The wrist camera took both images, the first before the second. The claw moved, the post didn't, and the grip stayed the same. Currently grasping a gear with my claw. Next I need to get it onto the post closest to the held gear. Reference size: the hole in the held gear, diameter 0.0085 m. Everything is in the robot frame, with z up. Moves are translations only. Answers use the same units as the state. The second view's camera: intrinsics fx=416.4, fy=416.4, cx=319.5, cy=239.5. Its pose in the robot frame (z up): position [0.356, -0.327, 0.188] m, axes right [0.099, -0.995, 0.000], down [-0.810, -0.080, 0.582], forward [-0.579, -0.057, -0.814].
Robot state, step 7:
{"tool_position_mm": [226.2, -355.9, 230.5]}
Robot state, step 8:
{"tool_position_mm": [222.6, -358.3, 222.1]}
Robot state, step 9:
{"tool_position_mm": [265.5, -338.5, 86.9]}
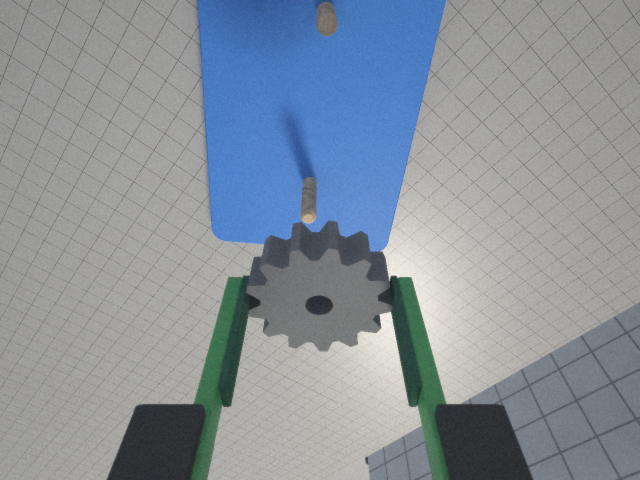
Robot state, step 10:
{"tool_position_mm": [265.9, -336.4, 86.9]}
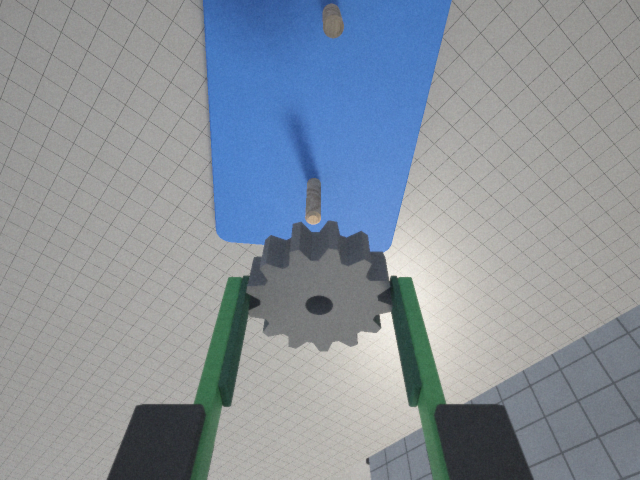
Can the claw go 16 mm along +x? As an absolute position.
[281.9, -336.4, 86.9]
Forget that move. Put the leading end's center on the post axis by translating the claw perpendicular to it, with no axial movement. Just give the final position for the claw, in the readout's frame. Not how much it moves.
[259.4, -334.2, 86.9]
